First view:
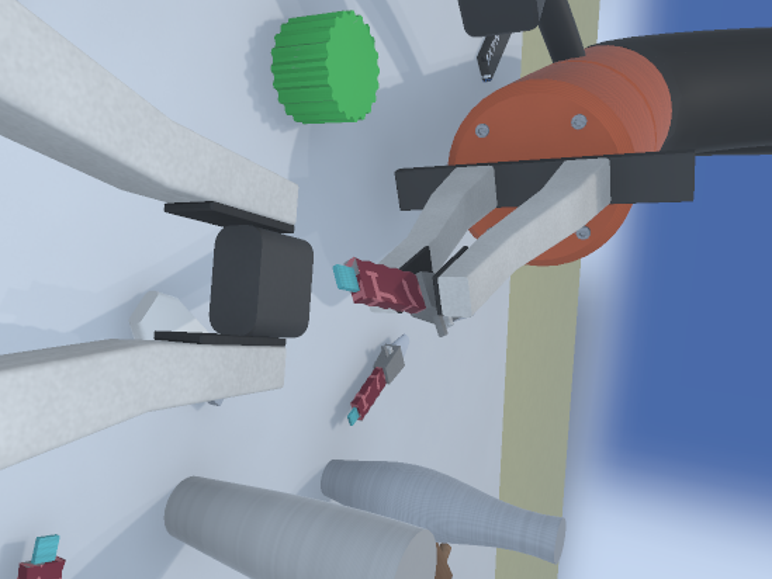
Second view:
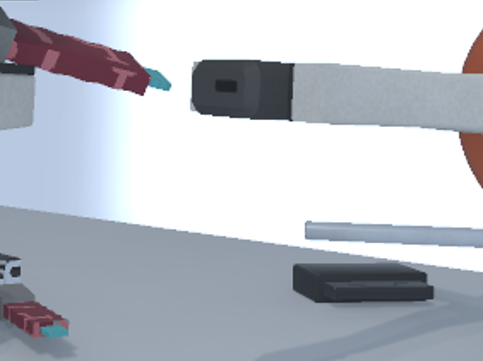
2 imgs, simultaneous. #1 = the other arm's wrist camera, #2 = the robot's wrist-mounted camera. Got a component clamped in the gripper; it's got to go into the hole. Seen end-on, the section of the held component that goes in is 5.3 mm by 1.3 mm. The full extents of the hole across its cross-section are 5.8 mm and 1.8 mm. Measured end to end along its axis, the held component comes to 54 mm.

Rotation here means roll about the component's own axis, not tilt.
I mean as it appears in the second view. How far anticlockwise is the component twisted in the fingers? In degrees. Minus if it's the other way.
-25

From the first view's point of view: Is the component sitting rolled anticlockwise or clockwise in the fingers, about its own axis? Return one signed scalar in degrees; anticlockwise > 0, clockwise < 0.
25

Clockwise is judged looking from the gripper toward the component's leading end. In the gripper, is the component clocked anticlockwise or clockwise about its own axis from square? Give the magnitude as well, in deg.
Clockwise, 25°
